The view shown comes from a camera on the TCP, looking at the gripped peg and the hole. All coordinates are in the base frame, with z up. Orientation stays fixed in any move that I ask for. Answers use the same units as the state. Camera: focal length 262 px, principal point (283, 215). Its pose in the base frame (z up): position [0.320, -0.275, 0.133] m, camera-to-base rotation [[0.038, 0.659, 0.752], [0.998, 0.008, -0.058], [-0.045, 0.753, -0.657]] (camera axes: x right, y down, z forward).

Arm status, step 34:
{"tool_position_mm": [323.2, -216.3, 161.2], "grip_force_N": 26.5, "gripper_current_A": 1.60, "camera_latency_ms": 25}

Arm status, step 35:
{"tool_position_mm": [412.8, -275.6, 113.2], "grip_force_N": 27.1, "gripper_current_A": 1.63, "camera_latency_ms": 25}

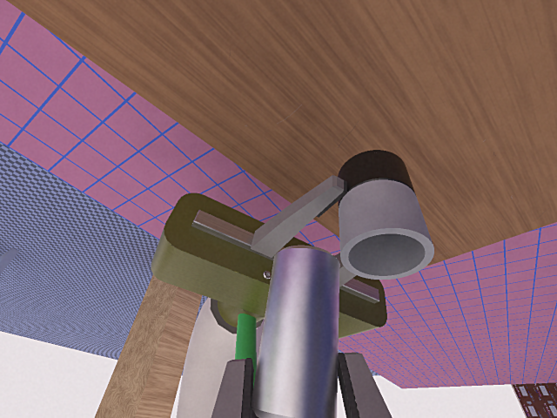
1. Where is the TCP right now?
[412.8, -275.6, 113.2]
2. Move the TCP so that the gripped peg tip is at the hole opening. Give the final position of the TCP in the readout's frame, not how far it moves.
[413.0, -245.9, 112.3]
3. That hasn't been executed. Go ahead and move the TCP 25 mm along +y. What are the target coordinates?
[412.8, -250.6, 113.2]
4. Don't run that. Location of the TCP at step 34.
[323.2, -216.3, 161.2]
